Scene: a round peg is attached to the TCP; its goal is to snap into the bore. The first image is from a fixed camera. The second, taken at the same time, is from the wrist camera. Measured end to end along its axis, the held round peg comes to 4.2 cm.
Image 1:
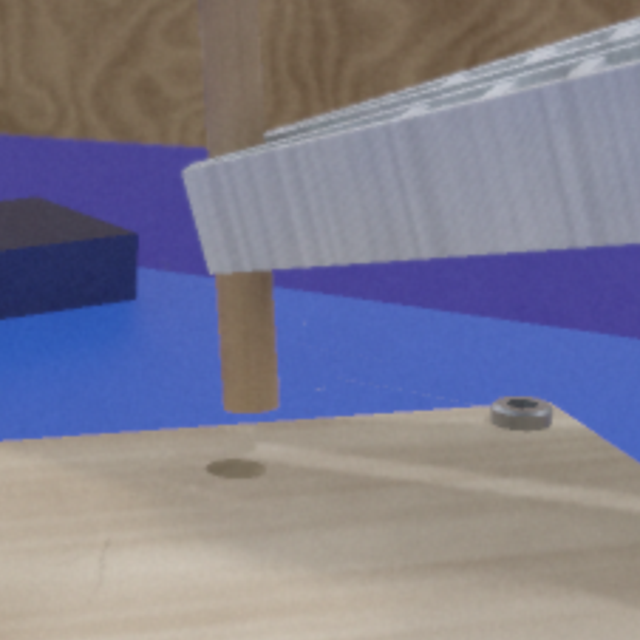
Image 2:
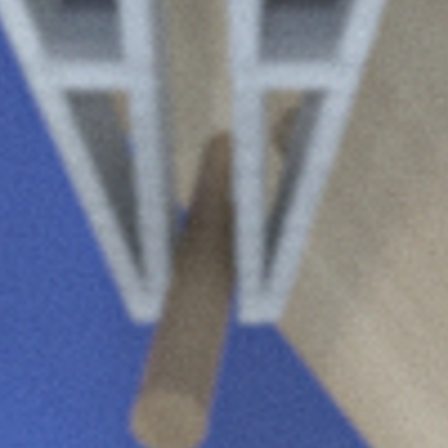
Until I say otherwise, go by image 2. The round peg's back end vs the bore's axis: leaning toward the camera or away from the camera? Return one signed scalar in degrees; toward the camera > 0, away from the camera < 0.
-6
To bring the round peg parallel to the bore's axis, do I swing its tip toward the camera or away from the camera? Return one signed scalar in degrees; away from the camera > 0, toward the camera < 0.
+6
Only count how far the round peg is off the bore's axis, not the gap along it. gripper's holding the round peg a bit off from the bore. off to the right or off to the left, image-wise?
to the left
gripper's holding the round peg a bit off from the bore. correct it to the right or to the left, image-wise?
to the right
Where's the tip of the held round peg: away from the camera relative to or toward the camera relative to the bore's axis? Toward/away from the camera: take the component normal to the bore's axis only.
Away
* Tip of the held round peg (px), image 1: (251, 406)
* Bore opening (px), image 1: (236, 468)
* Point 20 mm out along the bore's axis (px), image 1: (242, 246)
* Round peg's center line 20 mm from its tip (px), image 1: (238, 184)
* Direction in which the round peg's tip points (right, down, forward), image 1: [0.03, 0.95, 0.32]
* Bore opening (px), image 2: (305, 136)
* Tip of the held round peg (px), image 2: (232, 158)
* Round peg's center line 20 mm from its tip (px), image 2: (205, 269)
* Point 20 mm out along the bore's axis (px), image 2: (294, 219)
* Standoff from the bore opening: 4 mm
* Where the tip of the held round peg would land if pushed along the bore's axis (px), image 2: (235, 143)
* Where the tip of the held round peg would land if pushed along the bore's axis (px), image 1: (250, 448)
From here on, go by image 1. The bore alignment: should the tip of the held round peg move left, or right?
Left
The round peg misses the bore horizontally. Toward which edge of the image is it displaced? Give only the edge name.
right
